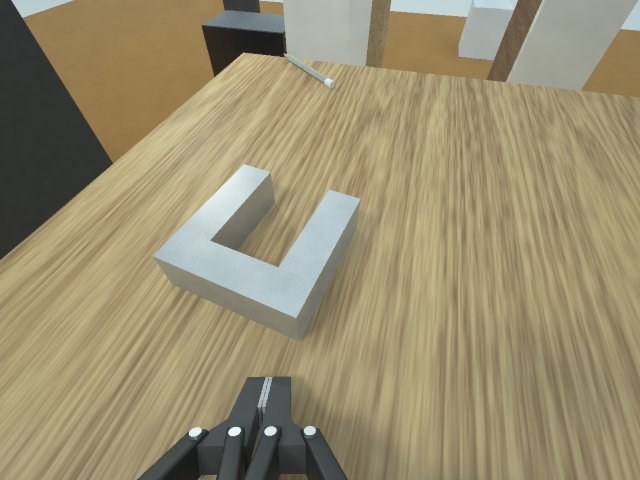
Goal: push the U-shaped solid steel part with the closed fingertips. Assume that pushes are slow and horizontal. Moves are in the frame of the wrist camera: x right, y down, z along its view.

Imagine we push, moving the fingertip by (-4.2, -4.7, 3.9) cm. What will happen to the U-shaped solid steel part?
It slides, and turns clockwise by about 10° (seen from above).

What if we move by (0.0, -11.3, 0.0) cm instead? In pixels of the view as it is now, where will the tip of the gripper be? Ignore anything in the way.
(269, 166)

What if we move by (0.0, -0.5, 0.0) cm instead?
(269, 378)

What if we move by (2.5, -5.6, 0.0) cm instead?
(317, 278)
